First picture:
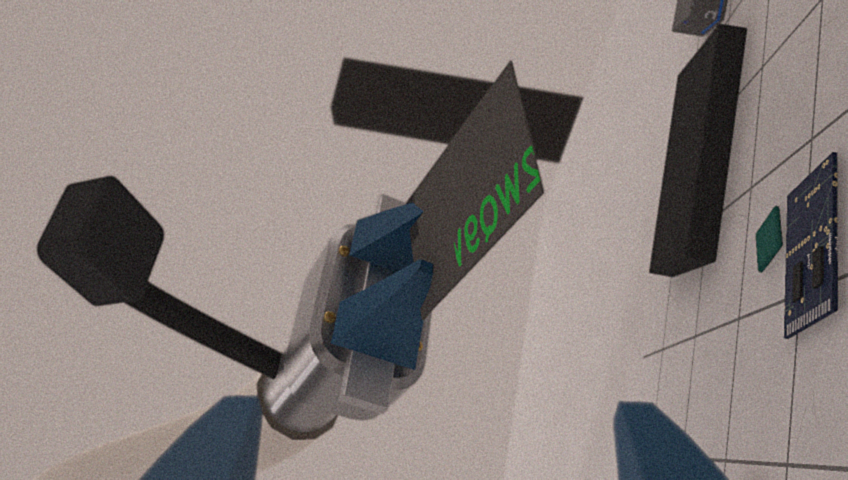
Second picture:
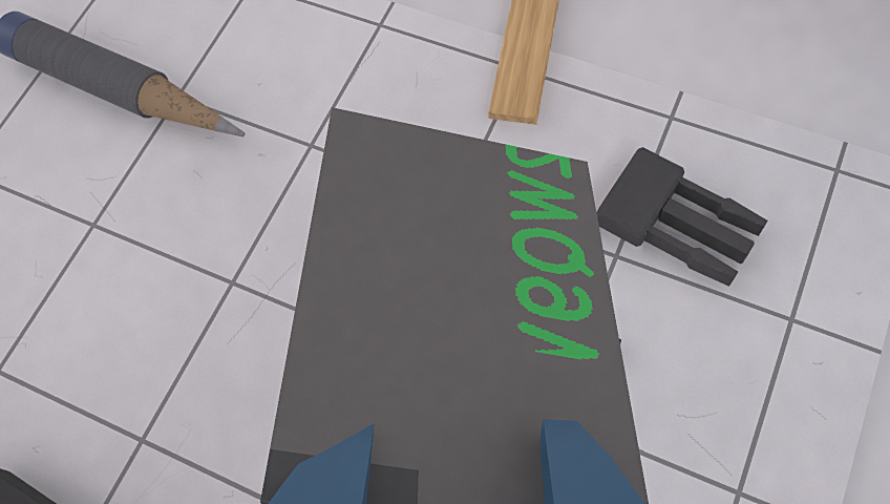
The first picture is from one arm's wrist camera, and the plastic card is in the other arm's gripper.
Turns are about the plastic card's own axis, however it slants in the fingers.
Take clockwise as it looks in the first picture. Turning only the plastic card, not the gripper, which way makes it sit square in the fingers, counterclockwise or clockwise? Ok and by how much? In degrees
Clockwise, 15 degrees
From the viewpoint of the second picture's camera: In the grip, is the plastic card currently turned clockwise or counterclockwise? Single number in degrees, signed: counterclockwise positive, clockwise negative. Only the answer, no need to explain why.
-15
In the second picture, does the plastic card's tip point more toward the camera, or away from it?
Away
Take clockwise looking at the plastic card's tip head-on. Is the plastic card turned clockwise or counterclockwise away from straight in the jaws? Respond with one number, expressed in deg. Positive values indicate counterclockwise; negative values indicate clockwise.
15
